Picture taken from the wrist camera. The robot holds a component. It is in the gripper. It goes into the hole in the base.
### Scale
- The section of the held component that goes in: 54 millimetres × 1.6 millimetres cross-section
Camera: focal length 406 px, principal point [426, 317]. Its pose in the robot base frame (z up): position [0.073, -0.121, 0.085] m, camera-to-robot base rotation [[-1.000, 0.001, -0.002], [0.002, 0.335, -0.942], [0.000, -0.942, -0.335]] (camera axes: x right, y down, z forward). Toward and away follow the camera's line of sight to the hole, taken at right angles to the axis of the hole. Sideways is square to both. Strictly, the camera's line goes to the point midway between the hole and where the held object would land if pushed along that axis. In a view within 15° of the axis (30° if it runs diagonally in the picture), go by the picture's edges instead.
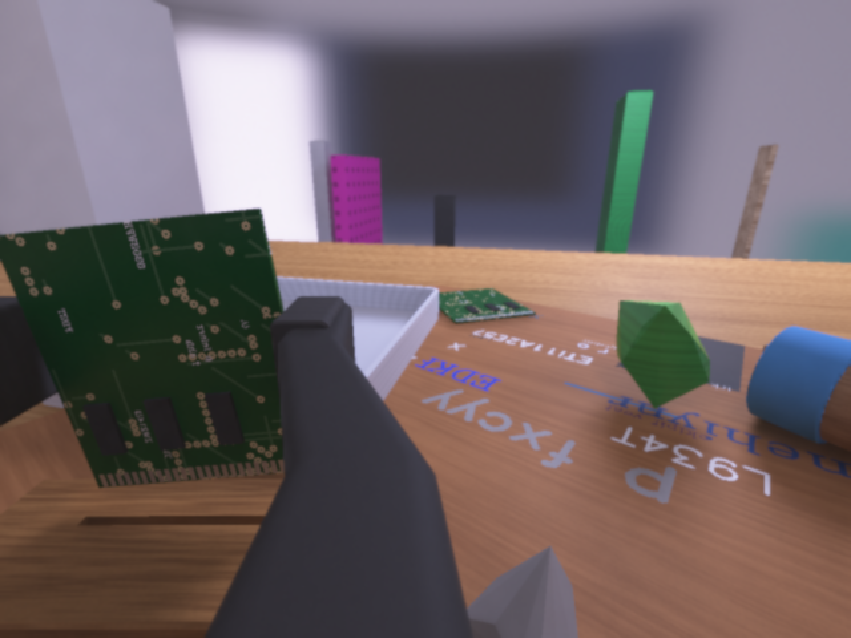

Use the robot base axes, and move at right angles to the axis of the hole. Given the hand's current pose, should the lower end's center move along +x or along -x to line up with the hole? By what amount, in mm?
+x, 0.1 mm
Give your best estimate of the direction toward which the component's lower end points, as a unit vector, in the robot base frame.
[-0.10, 0.02, -0.99]
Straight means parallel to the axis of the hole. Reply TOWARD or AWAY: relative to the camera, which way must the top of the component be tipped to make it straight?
TOWARD
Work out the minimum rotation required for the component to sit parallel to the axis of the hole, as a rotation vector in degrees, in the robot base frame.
[-1, -6, 0]
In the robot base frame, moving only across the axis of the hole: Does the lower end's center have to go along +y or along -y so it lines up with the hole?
+y
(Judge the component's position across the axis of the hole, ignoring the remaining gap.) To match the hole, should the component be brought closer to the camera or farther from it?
Closer
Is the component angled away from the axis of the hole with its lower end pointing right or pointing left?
Right
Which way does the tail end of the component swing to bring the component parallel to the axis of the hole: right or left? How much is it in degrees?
Right, 4.0°
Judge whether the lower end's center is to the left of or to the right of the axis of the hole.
Right
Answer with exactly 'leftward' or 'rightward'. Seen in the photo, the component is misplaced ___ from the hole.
rightward
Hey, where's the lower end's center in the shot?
[208, 477]
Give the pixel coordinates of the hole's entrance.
[199, 520]
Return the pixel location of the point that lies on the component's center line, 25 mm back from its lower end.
[179, 386]
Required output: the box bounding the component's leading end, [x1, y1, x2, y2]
[102, 466, 315, 488]
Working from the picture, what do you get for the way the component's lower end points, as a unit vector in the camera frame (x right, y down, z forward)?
[0.10, 0.94, 0.31]
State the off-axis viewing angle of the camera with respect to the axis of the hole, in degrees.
49.8°
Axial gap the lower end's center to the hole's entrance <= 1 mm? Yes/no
No
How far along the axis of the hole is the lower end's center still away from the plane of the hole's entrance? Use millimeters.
6.7 mm
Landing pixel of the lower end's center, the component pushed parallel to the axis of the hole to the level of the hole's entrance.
[213, 499]
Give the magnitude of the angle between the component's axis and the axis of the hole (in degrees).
5.8°
